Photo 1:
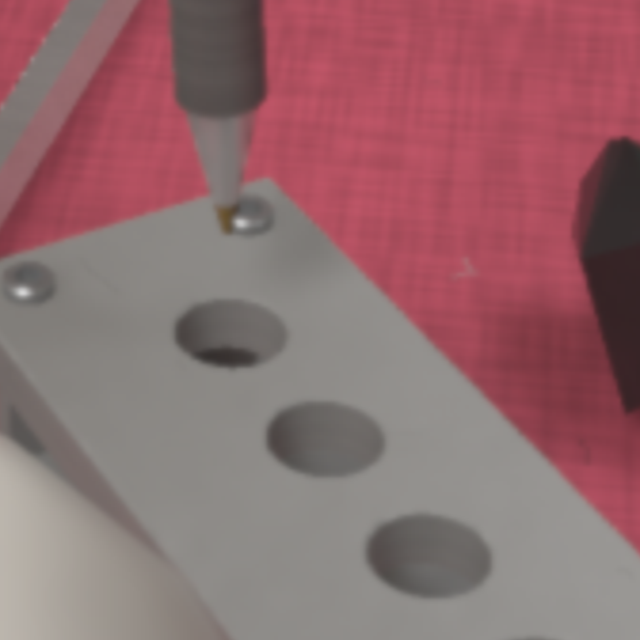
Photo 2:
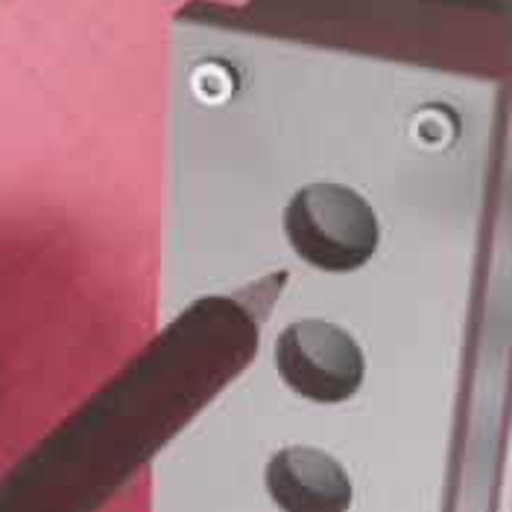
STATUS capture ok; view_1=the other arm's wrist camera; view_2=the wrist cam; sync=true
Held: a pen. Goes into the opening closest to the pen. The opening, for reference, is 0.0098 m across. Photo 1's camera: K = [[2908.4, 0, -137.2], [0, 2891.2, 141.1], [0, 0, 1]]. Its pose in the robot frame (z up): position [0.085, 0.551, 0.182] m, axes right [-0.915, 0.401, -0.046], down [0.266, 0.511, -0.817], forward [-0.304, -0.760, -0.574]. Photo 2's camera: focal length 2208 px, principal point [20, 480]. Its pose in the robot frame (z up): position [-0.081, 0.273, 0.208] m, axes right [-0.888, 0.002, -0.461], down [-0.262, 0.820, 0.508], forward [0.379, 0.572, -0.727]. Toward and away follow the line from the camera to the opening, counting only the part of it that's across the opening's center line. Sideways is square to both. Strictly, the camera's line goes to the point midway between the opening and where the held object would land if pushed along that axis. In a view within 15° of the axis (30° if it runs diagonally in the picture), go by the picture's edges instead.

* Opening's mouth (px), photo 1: [230, 330]
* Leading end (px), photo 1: [227, 233]
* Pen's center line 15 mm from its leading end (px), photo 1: [220, 87]
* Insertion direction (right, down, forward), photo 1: [0.05, 0.82, 0.57]
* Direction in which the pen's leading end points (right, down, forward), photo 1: [0.11, 0.83, 0.55]
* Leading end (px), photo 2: [285, 272]
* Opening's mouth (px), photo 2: [331, 228]
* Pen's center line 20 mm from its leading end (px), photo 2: [193, 359]
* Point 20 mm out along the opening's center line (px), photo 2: [254, 318]
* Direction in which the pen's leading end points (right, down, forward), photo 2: [0.50, -0.46, 0.73]
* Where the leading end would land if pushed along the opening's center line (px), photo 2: [326, 225]
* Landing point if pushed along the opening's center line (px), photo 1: [224, 331]
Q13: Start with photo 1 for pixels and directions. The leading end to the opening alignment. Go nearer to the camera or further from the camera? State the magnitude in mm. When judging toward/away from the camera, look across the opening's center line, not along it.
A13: Further, 0.1 mm
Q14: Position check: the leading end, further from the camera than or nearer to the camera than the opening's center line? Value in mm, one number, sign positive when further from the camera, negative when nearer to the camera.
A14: -0.1
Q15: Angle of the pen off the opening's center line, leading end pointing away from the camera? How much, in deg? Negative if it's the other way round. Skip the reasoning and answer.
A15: -1
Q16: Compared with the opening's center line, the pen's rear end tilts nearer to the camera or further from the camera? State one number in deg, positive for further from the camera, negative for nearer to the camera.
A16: 1
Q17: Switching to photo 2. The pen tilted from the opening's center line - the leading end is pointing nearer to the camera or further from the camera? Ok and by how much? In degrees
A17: Further, 1°
